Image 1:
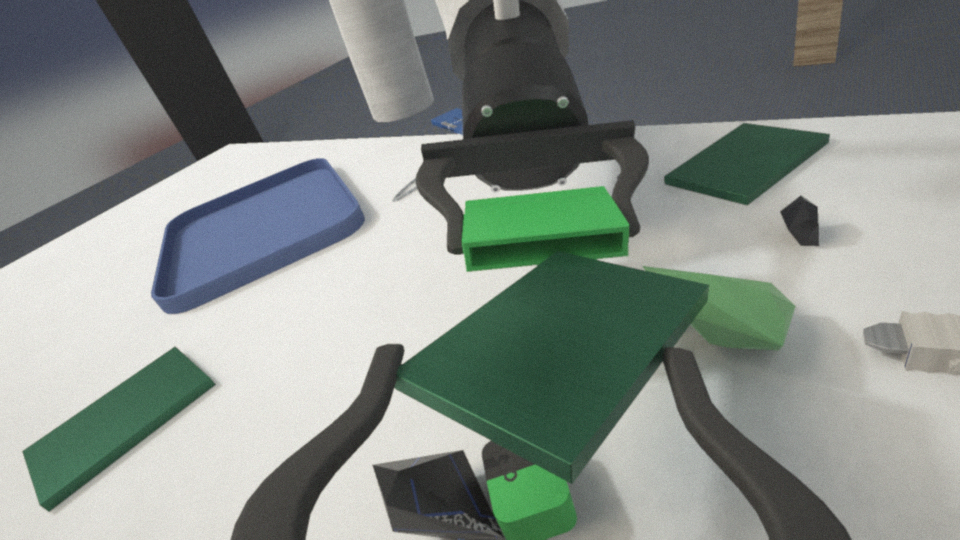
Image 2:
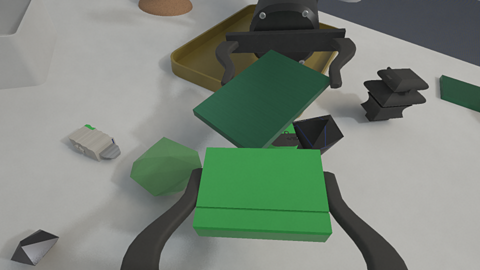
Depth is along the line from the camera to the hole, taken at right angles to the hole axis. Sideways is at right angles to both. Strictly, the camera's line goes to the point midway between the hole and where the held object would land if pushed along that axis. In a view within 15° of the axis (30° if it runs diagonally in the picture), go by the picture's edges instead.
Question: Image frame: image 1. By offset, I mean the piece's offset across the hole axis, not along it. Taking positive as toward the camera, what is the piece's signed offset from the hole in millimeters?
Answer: -10.8 mm
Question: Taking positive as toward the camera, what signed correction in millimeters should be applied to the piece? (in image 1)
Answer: +10.8 mm
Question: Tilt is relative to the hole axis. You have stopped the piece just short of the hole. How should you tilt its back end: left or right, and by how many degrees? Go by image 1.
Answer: Right, 36.6°
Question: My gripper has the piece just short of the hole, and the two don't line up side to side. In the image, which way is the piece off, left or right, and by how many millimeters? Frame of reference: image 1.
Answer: Right, 22.9 mm
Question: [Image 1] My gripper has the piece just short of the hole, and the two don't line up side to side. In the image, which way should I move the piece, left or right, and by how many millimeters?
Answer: Left, 22.9 mm
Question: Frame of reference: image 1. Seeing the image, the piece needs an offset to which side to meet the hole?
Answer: The left
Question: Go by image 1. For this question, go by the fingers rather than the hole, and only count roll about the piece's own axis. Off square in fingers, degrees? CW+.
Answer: -4.5°
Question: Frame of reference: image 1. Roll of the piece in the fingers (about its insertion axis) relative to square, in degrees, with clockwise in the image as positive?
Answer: -4.5°
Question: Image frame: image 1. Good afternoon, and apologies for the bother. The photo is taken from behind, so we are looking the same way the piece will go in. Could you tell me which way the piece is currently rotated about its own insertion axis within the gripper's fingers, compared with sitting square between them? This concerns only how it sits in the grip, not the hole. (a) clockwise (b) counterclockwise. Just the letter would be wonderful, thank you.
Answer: b
